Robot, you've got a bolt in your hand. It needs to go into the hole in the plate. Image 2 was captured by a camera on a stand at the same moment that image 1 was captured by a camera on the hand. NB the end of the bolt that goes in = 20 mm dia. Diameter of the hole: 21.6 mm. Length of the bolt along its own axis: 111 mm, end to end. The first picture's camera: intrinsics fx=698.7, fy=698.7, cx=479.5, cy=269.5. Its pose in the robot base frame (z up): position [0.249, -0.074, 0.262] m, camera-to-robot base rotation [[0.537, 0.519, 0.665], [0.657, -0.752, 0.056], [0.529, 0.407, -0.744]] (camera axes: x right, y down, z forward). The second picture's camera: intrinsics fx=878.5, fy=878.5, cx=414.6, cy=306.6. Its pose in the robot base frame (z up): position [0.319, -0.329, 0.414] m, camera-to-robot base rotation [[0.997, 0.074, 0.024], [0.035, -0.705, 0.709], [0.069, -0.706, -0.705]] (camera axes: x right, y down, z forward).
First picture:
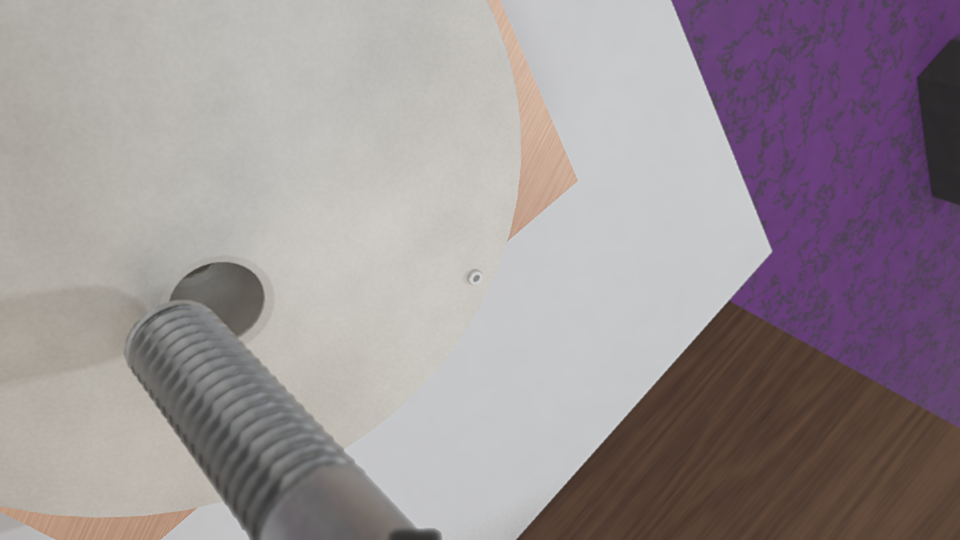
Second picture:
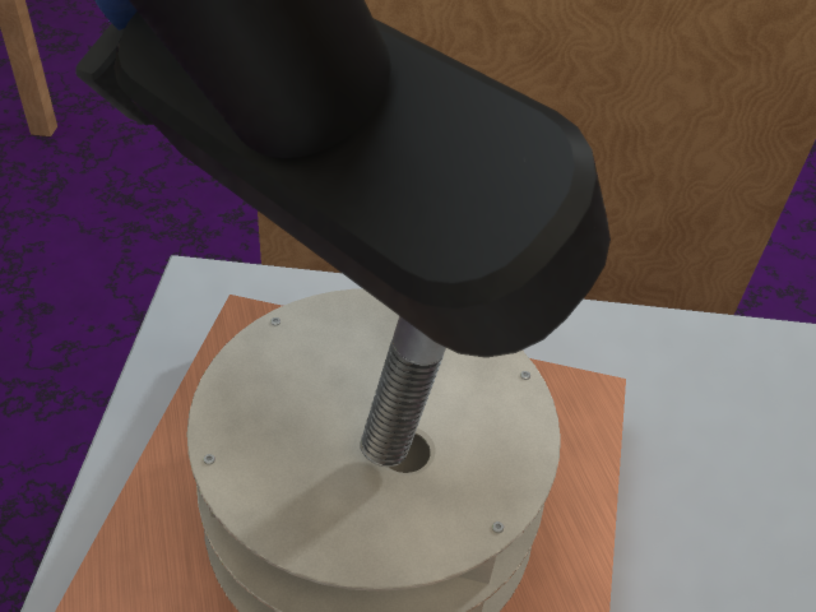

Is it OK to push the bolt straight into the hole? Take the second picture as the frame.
Not yet. Swing the bolt's tail end 10° left and 5° towards the camera, pivoting on its tip. Shift the bolt 8.7 mm right and 8.5 mm away from the camera. Then slide it straight in.

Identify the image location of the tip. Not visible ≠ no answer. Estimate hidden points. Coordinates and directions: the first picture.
[172, 339]

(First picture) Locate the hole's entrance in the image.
[219, 306]

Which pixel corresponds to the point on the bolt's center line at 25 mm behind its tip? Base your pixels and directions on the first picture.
[225, 404]

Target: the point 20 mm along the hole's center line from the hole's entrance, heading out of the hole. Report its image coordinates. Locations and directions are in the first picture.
[243, 349]

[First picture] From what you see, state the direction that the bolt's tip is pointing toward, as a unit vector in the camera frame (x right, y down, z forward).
[-0.67, -0.42, 0.61]

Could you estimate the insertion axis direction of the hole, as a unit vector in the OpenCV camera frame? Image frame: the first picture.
[-0.53, -0.41, 0.74]

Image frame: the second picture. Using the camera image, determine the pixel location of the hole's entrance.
[404, 449]

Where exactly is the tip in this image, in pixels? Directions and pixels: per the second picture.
[383, 448]

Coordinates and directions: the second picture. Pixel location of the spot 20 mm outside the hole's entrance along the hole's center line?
[407, 420]

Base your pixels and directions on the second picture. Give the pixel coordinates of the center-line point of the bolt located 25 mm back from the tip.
[397, 407]

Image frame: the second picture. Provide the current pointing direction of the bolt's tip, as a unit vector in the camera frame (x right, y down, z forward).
[-0.24, 0.74, 0.63]

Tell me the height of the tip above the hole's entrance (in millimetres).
11.0

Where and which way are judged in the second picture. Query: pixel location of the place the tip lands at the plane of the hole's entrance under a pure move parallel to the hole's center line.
[382, 464]

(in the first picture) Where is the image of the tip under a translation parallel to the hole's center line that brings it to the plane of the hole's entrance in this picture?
[162, 315]
